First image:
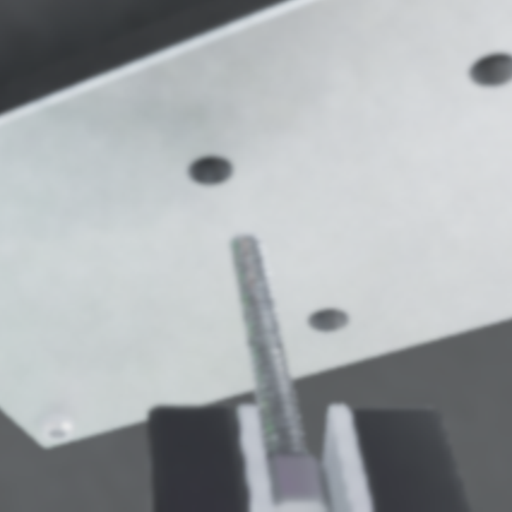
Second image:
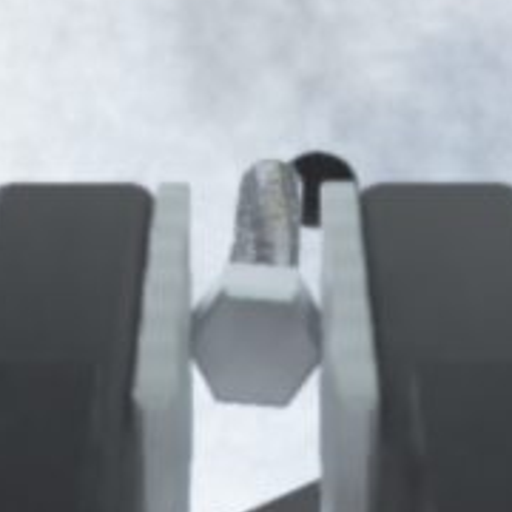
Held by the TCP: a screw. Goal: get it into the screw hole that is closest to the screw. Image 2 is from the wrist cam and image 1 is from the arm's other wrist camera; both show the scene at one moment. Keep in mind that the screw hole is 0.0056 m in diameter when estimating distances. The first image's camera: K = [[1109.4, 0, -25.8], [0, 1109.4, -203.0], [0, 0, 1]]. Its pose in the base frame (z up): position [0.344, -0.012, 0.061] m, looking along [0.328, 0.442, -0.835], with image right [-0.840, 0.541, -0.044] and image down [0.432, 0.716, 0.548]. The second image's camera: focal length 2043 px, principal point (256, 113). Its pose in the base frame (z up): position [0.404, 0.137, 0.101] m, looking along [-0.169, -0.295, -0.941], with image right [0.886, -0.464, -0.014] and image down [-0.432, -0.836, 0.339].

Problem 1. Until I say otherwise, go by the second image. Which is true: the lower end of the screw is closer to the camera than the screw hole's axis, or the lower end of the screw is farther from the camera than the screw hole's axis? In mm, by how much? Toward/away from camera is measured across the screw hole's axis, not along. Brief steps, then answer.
The second image: leading end at (270, 187), screw hole at (317, 190)
The first image: leading end at (245, 240), screw hole at (210, 170)
Let g be the gap along the axis, d the offset away from the second image's camera, and s the offset to the right in the second image
s ≈ -3.0 mm
In the second image it looks -0.3 mm out along the axis: 0.37 g + 0.93 d + 0.03 s = -0.3
In the first image it looks 7.8 mm out along the axis: 0.79 g - 0.61 d - 0.07 s = 7.8
Solving: g = 7.2 mm, d = -3.1 mm
Answer: closer, 3.1 mm

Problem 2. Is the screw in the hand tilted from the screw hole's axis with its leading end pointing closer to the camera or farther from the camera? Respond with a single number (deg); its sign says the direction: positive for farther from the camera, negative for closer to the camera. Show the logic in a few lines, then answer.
If it were straight, the screw would be seen about 22° from end-on
It's seen about 17° from end-on
Its tail end leans 22 - 17 = 5° closer to the camera, so its leading end points farther from the camera
Answer: 5

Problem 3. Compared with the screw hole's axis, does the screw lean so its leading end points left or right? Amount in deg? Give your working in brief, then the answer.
Leading end at (270, 187)
20 mm back along its center line: (260, 297)
If it were straight, that would be at (268, 327)
The difference has a component of 7.6 px left
At about 18.88 px/mm, that's 7.6 / 18.88 = 0.4 mm
Its tail end leans asin(0.4 / 20) = 1° that way, so its leading end points right
Answer: right, 1 degree
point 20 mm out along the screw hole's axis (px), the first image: (236, 333)
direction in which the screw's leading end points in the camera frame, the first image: [0.01, -0.62, 0.79]
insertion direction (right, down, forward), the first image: [0.04, -0.55, 0.84]
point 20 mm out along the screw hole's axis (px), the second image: (322, 322)
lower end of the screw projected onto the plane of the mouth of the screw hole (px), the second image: (271, 146)
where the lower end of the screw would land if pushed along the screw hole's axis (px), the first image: (235, 187)
